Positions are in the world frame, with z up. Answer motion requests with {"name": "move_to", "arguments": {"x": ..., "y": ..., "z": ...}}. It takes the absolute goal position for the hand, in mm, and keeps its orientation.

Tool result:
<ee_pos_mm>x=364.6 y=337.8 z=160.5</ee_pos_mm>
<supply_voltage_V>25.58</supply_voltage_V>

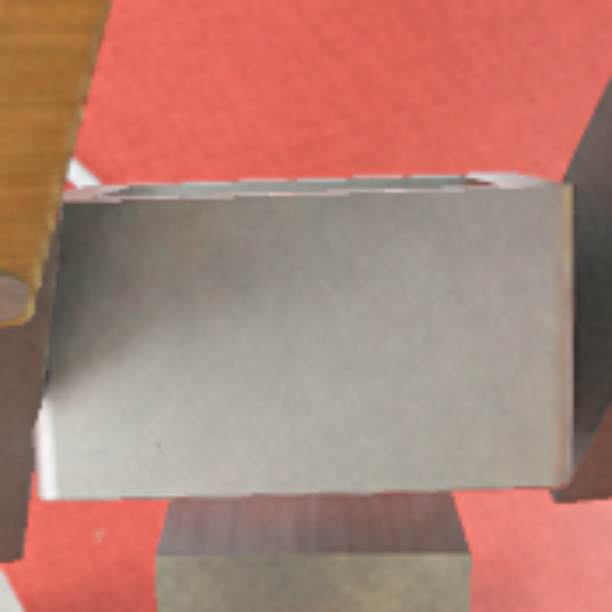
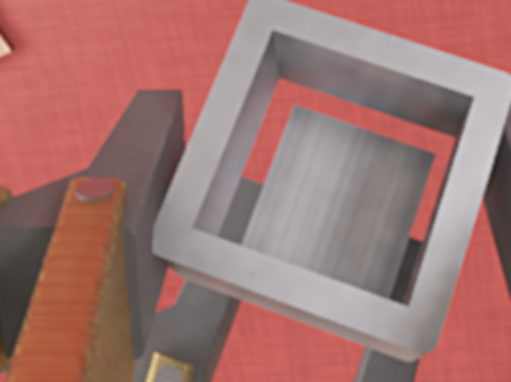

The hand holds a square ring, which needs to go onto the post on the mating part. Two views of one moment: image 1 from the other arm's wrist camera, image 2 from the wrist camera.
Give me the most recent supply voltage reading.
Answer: 25.58 V
